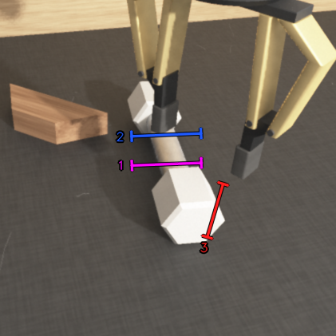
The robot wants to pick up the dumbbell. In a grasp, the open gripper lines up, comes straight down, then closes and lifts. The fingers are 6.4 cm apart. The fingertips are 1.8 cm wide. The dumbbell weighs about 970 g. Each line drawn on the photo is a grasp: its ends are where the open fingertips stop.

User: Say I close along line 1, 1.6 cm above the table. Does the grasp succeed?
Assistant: Yes
